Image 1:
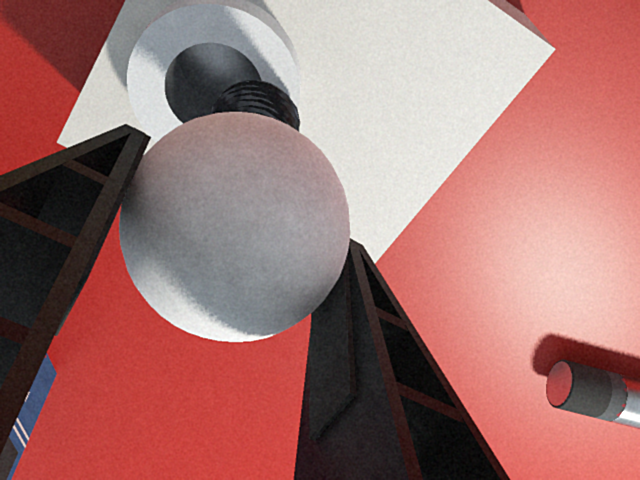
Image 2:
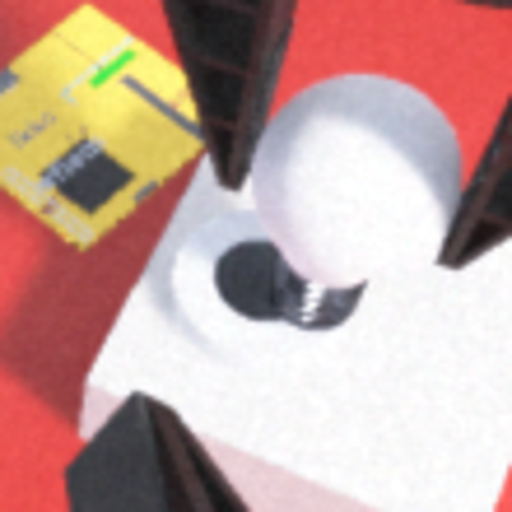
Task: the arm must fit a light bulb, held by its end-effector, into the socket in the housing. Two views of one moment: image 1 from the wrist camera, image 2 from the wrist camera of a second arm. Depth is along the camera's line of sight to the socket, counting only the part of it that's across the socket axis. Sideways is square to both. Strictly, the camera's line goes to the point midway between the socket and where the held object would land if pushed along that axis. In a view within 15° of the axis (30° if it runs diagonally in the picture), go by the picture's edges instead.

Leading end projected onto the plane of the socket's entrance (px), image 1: (256, 116)
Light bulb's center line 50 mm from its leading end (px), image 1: (227, 281)
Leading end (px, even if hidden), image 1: (255, 120)
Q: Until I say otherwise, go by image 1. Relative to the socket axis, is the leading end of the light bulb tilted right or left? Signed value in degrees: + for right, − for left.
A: 0.0
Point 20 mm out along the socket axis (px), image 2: (281, 219)
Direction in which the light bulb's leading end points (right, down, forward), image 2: [0.04, 0.51, 0.86]
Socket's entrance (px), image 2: (262, 280)
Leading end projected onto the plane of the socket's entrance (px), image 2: (310, 300)
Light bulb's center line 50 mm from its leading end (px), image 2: (373, 128)
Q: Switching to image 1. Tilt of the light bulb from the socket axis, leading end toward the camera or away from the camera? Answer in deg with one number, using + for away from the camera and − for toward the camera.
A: -0.5
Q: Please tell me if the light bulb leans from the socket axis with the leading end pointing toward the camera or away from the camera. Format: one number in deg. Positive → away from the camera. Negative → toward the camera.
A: -0.5
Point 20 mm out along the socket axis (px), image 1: (199, 137)
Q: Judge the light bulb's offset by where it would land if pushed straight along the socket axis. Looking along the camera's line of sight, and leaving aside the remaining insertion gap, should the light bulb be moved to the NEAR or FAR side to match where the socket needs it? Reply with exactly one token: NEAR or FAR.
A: NEAR
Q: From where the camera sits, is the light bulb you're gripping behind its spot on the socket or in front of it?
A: Behind
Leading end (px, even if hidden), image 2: (311, 295)
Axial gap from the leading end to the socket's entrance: 2 mm
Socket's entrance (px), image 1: (214, 91)
